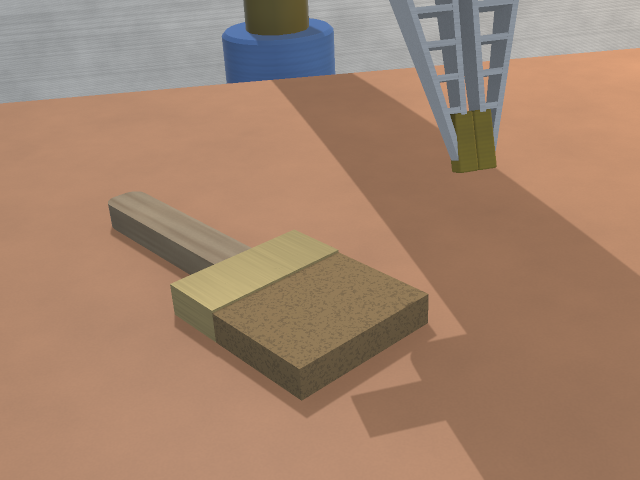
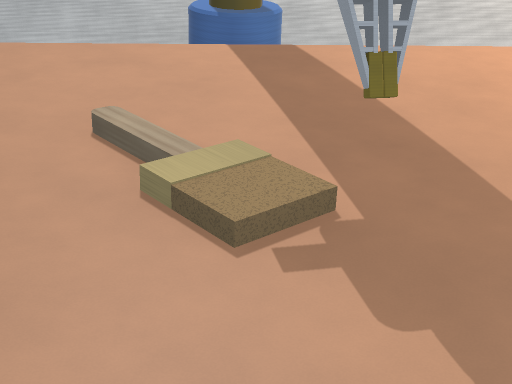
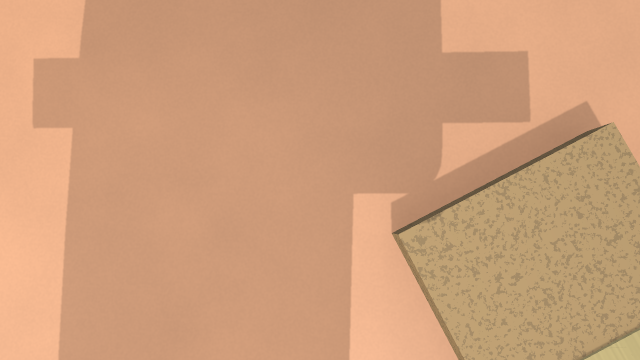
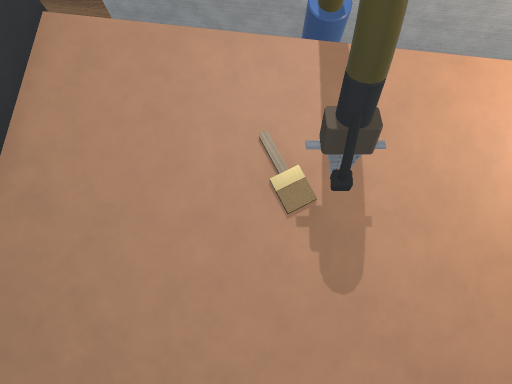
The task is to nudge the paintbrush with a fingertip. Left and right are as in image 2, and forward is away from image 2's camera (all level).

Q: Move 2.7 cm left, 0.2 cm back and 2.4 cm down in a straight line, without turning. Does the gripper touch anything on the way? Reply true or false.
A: false
